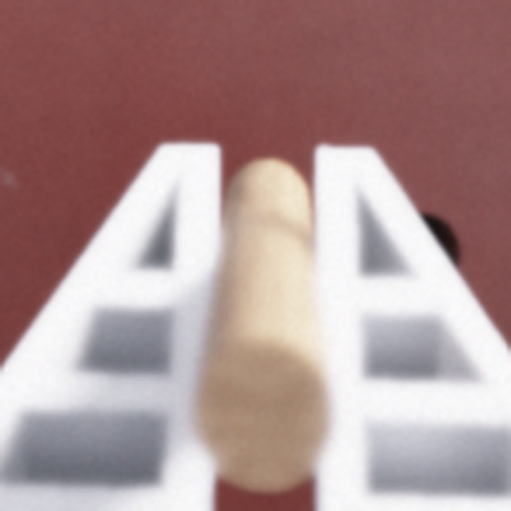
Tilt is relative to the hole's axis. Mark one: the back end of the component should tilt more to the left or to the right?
right

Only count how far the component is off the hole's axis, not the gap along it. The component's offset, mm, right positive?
-13 mm

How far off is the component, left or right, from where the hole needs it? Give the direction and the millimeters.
13 mm left

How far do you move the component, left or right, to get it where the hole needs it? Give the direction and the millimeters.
13 mm right

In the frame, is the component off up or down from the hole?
up

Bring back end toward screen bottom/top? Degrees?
Toward screen bottom, 3.9°

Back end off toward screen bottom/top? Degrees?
Toward screen top, 3.9°

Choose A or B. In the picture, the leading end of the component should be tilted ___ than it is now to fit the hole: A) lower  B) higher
B
